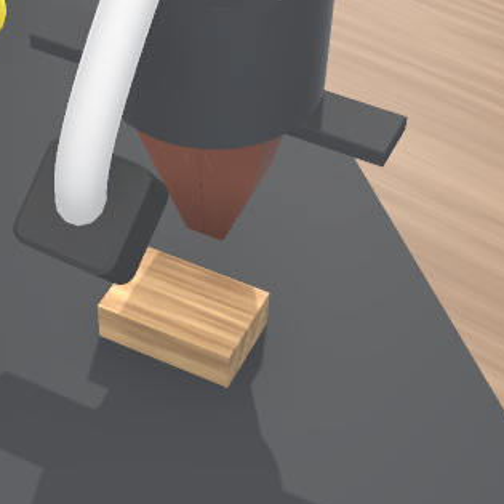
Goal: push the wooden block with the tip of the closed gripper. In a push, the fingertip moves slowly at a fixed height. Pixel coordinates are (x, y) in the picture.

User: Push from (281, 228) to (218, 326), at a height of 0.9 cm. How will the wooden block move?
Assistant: It slides, and turns clockwise by about 20° (seen from above).

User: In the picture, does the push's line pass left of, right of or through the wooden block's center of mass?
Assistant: Right of it

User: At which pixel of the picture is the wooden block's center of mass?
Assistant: (183, 314)

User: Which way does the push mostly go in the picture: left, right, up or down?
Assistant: down
